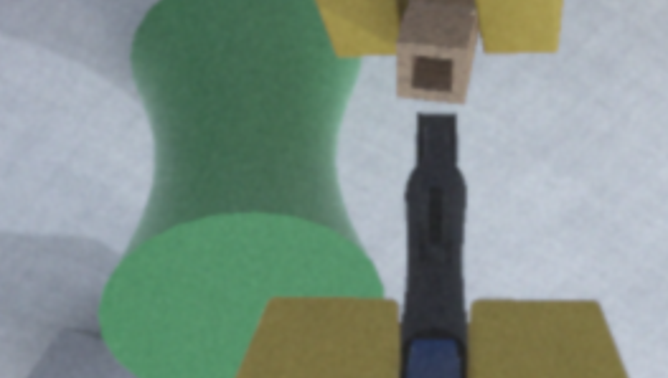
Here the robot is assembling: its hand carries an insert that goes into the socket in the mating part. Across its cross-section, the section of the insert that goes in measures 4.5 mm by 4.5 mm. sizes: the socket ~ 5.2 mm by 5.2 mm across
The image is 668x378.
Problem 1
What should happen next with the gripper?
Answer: Tilt the insert's rear end 5 deg left and 18 deg to the far side, pivoting on its tip. Roll it 2 deg clockwise, as seen from its rear end. Shift the insert 2.1 mm left and 1.4 mm to the far side. Then push it straight in.
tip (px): (436, 130)
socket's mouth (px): (431, 74)
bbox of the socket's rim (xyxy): [409, 54, 452, 92]
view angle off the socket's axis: 39 deg
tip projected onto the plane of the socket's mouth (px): (450, 69)
